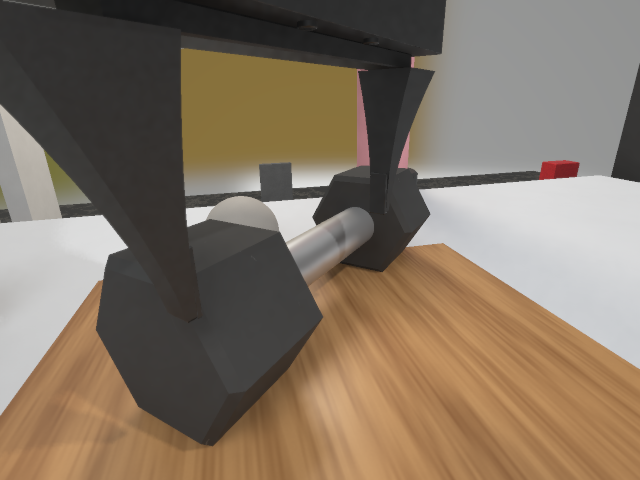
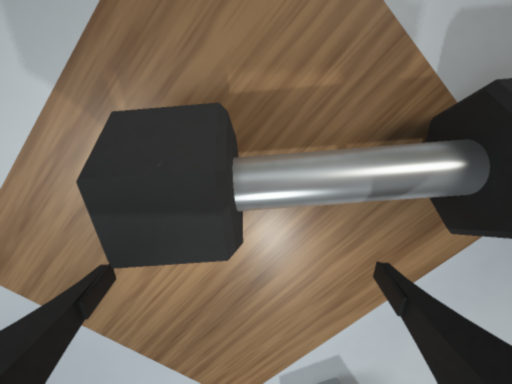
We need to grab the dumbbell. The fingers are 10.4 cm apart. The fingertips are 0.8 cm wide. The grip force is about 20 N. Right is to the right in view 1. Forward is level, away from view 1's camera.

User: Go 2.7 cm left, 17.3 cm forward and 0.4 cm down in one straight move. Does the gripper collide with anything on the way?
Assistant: Yes.
